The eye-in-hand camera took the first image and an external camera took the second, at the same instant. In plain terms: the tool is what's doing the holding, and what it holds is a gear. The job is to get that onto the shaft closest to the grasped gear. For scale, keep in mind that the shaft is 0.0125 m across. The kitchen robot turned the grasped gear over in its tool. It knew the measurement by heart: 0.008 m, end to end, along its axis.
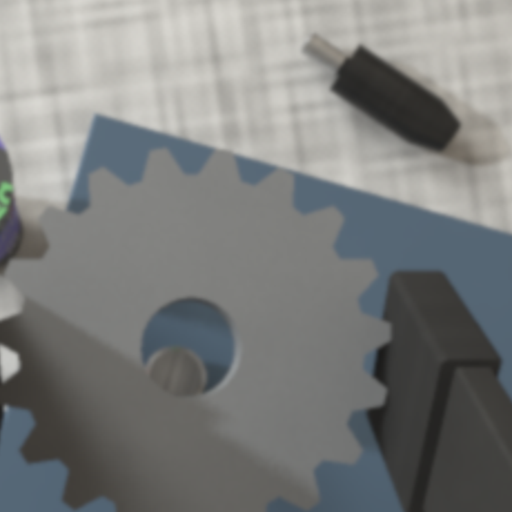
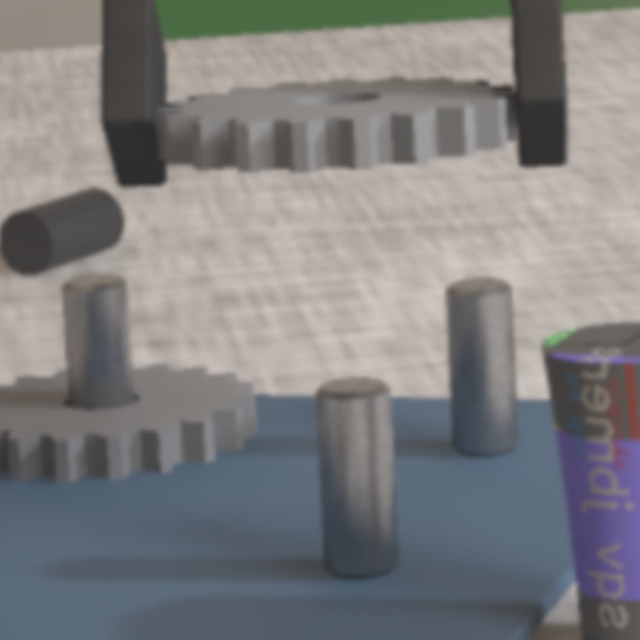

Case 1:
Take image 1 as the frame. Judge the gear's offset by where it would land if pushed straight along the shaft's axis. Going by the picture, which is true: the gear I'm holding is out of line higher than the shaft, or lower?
higher
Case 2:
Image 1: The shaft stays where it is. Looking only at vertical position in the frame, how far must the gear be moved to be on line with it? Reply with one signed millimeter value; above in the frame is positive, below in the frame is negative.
-3 mm
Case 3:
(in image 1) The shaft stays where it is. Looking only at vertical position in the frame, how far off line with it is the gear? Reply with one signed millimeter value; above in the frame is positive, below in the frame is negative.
+3 mm
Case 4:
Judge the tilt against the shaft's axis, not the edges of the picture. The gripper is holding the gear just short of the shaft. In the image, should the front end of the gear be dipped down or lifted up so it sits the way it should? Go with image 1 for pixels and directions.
down
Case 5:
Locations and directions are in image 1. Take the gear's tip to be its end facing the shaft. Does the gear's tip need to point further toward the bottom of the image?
Yes
